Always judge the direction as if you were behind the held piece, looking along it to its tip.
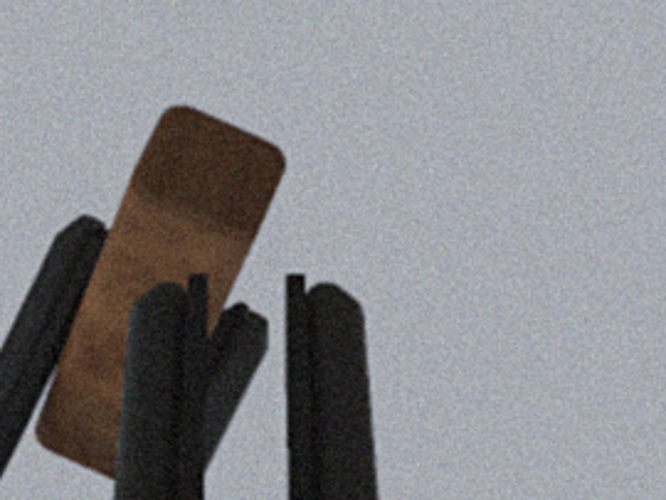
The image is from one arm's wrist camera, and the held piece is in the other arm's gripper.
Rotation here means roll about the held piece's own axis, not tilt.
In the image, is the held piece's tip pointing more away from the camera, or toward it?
Toward
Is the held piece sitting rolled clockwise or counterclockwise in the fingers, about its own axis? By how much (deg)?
12 deg clockwise
